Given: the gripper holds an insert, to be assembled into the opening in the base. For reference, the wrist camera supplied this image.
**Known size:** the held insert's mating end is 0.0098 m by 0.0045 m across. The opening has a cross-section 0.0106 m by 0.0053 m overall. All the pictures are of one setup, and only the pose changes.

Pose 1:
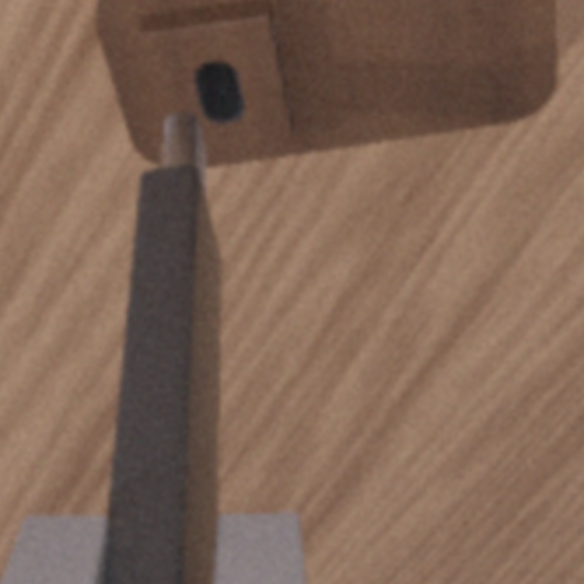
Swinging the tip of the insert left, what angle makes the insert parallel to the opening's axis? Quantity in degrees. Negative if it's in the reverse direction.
0
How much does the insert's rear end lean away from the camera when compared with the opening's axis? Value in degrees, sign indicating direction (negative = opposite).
0
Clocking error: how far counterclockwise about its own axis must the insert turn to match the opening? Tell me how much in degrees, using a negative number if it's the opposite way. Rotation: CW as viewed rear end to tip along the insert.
+1
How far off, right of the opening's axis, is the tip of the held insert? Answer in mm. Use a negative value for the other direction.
-4.3
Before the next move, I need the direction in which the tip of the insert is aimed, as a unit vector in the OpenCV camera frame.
[-0.11, -0.59, 0.80]
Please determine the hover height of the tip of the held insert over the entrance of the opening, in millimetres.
8.7

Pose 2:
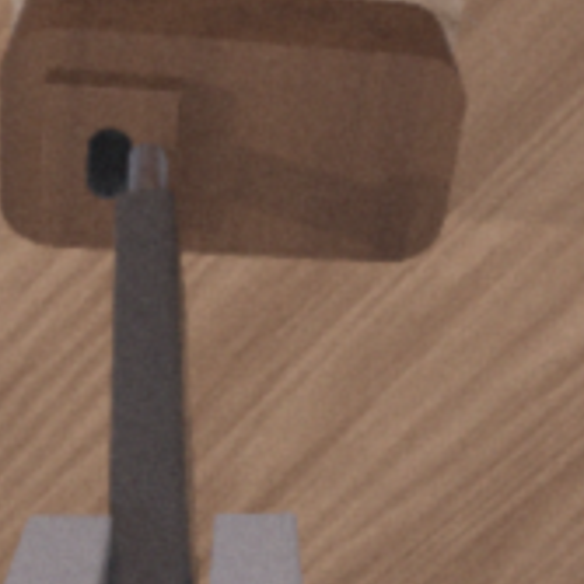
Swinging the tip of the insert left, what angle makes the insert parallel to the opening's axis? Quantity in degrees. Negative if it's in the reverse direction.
-5
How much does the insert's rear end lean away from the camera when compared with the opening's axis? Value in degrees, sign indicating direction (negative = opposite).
+4
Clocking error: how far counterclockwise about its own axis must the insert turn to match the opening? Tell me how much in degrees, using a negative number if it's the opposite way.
-9
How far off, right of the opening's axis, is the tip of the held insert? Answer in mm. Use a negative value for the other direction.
+5.4
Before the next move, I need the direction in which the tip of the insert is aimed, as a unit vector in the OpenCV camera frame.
[-0.19, -0.52, 0.83]
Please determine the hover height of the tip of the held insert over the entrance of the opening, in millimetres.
0.6

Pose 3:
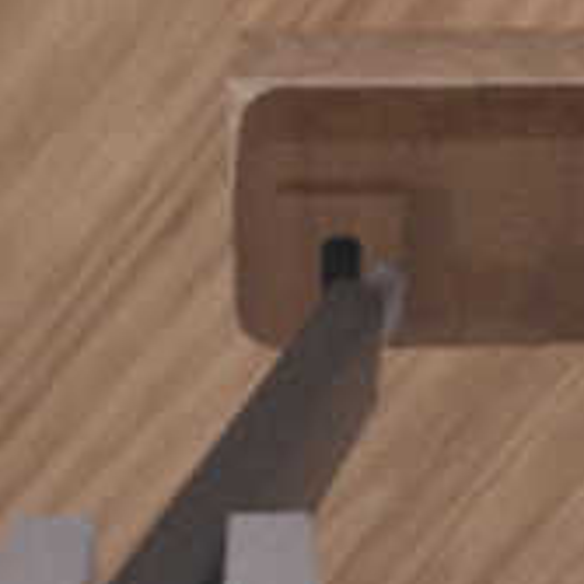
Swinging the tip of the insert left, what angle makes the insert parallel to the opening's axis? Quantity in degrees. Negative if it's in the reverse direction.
+19
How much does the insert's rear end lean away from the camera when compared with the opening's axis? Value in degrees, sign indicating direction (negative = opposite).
-10
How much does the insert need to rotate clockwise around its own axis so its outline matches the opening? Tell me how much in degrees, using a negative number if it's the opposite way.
-2
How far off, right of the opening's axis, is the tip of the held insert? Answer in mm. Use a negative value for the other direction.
+6.3
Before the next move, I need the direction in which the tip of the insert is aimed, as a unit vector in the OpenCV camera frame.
[0.25, -0.25, 0.94]
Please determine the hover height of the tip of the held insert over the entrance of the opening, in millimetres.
1.2
